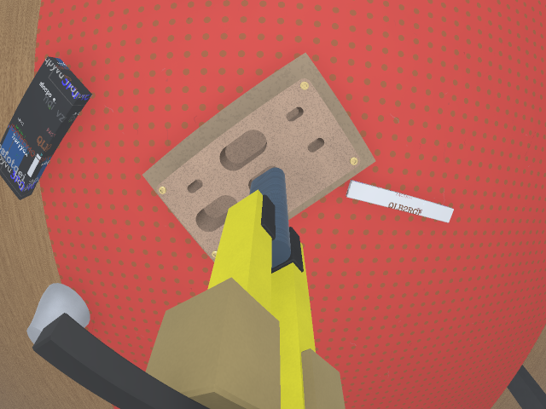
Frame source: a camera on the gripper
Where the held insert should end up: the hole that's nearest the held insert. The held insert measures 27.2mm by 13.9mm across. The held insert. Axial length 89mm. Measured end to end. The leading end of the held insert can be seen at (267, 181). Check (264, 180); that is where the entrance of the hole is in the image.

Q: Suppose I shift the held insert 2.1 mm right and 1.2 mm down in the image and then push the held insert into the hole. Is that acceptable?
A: No. That move goes the wrong way. Tilt the held insert's back end 10° up in the image, pivoting on its tip. Move the held insert 2.1 mm left and 1.2 mm down in the image. Then slide it straight in.

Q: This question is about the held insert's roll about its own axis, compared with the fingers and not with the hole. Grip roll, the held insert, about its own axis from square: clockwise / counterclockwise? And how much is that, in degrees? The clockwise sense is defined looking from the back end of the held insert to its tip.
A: 0°

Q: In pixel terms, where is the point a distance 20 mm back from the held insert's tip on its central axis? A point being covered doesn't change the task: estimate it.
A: (267, 193)

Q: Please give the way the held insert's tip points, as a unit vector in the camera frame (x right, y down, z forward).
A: [0.00, -0.47, 0.88]

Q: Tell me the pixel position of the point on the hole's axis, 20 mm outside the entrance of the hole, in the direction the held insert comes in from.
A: (264, 187)

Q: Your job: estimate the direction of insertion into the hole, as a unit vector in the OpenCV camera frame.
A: [-0.03, -0.31, 0.95]

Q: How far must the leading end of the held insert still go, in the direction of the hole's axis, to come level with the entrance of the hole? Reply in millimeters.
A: Hard to tell from nearly end-on: roughly 0 to 23 mm. A look from the side would settle it.

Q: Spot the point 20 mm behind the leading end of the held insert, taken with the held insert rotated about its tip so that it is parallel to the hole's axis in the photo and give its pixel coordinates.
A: (268, 188)

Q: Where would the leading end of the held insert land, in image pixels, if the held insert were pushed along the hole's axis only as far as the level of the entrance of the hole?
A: (267, 178)

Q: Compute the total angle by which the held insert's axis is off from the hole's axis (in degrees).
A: 10°
